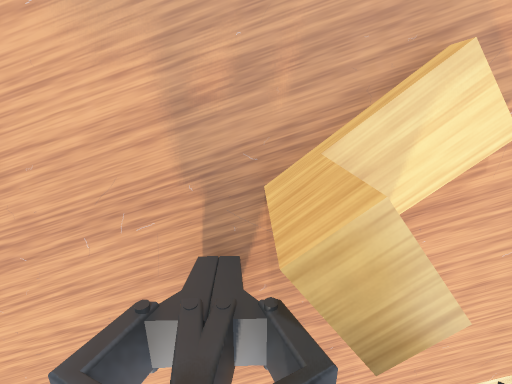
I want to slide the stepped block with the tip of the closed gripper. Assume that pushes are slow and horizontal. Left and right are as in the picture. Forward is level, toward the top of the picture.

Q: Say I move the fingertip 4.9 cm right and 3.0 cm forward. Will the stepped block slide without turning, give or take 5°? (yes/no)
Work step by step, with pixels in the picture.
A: The push goes from (219, 275) to (333, 212).
In the picture, it goes mostly right.
The center of mass is at (363, 202). Projected to the push's height, it's at (345, 187).
The push's line passes below the center of mass.
Pushing right, below the center of mass, turns it counterclockwise.
Answer: no
